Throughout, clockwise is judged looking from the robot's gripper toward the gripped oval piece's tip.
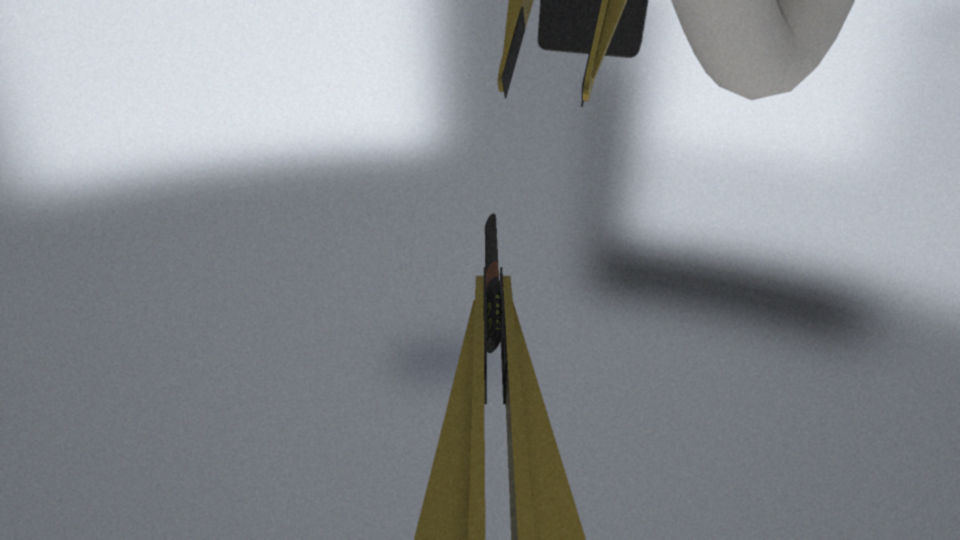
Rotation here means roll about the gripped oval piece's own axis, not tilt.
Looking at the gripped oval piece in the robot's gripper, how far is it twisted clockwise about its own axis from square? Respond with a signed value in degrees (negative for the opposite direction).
18
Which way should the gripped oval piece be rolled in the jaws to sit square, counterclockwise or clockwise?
Counterclockwise
